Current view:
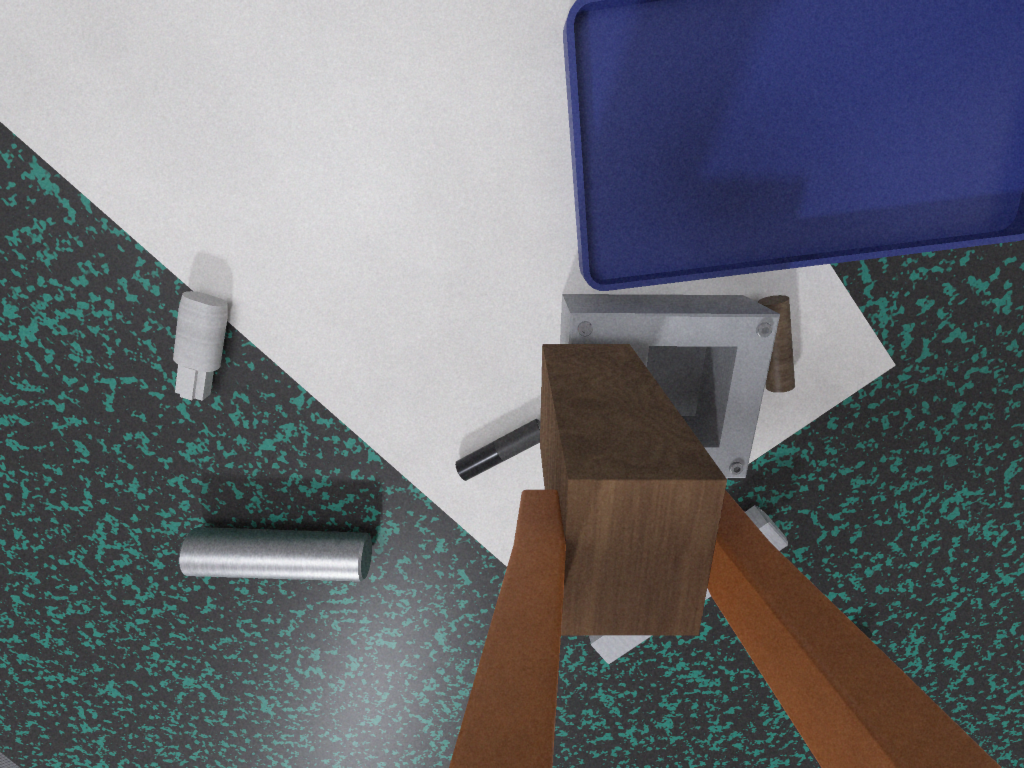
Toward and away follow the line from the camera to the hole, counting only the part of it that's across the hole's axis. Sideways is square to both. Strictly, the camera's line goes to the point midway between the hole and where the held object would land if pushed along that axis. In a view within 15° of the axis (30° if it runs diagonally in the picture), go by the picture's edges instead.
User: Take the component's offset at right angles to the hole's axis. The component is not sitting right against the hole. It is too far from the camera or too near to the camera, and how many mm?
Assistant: Too near to the camera, by 25.4 mm.

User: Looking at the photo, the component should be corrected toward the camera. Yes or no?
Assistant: No

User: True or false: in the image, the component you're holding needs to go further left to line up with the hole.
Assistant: False
